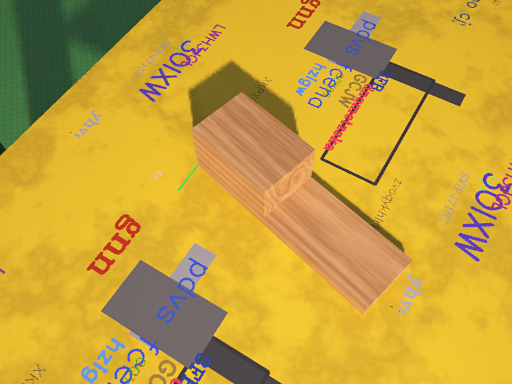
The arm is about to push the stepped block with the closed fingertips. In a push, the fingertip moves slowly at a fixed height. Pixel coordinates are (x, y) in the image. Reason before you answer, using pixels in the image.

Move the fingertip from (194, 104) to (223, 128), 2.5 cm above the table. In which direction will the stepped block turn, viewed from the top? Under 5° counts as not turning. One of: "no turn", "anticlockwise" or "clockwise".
Center of mass: (271, 177)
The line of the push goes through the center of mass.
That leaves almost no lever to turn it.
Answer: no turn
